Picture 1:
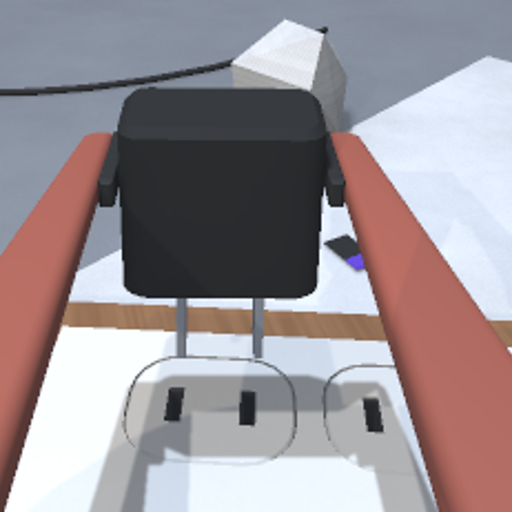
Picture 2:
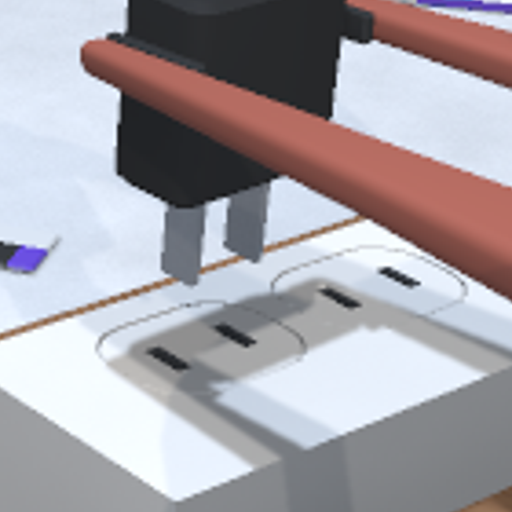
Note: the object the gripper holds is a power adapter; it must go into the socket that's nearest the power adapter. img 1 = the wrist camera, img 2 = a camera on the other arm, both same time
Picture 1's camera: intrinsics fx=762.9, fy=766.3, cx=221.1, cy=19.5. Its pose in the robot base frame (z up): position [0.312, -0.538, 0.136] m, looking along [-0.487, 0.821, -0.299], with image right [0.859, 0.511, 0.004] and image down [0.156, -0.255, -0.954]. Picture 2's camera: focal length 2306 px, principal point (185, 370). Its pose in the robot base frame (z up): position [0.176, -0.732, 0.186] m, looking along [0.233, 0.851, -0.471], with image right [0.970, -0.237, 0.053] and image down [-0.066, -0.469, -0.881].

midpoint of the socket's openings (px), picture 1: (211, 405)
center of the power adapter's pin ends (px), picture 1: (219, 345)
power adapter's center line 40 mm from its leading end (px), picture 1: (221, 134)
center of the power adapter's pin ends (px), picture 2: (211, 267)
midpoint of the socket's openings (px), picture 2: (201, 346)
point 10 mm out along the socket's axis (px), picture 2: (205, 284)
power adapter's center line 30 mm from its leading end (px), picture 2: (231, 71)
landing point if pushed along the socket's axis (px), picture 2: (206, 342)
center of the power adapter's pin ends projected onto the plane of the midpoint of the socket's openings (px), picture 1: (219, 403)

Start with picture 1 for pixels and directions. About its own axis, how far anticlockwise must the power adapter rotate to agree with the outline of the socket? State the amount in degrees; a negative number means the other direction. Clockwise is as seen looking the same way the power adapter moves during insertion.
-4

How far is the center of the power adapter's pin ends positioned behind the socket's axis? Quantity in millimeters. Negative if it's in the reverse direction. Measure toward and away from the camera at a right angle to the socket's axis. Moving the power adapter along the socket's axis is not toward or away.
0.5

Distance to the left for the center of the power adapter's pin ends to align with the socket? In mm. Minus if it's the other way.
1.4

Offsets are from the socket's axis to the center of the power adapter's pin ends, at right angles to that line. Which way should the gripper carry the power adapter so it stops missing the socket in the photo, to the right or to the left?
It should carry it to the left.

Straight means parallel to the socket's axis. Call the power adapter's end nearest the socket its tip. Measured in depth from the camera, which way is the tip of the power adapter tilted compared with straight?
Away from the camera

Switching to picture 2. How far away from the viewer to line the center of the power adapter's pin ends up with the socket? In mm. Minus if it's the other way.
-1.4

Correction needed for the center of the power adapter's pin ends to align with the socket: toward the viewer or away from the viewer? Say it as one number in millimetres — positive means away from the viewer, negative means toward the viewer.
-1.4
